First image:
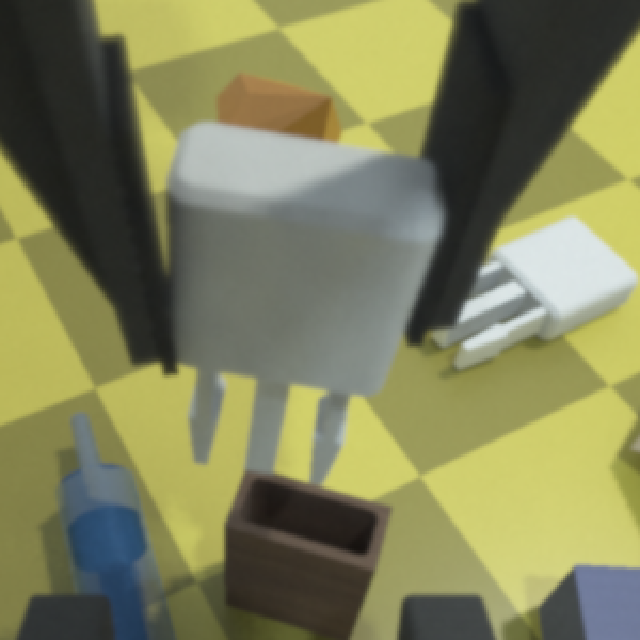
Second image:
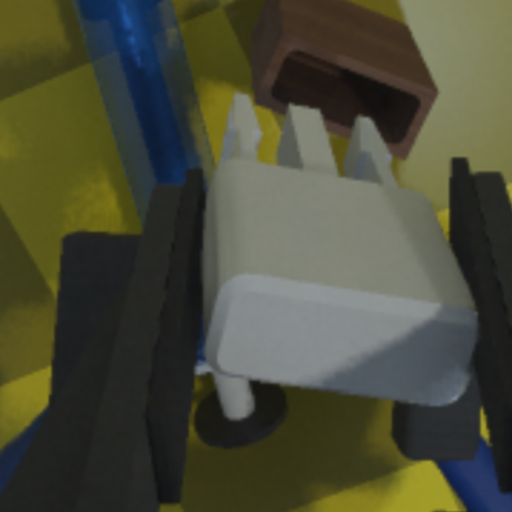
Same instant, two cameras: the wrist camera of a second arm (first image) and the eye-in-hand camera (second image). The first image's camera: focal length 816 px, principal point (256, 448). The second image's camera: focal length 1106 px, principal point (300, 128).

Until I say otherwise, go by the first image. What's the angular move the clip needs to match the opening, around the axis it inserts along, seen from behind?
9 degrees clockwise
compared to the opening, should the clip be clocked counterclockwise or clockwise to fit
clockwise
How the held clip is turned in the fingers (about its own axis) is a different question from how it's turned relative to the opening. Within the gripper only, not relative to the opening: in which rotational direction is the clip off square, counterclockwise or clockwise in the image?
Clockwise
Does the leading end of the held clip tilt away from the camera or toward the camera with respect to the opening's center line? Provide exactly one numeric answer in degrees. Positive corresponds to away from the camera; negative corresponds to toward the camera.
0
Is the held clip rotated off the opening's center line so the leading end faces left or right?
left
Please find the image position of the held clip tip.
(262, 451)
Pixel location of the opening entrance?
(309, 516)
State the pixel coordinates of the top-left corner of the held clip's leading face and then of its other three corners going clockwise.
(203, 418), (329, 440), (323, 485), (193, 462)
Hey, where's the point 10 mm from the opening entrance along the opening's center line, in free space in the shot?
(315, 481)
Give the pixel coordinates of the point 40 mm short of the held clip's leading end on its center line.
(302, 210)
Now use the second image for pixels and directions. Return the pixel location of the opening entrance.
(346, 98)
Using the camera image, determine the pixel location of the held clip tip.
(297, 131)
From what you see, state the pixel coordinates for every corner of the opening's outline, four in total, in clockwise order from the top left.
(289, 46), (424, 98), (400, 147), (267, 97)
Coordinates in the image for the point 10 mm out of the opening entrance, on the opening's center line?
(352, 126)
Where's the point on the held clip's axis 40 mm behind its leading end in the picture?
(341, 321)
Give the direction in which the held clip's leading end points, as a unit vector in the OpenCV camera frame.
[-0.10, -0.39, 0.91]
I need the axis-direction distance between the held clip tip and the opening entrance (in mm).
15.5 mm
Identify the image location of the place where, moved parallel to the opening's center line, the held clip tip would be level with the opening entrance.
(292, 86)
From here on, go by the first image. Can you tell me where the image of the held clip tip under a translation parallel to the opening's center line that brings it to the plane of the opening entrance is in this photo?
(258, 508)
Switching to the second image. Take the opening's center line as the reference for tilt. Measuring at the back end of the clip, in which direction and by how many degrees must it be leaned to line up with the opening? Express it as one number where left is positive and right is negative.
+3°
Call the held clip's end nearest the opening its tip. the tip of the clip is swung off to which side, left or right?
left
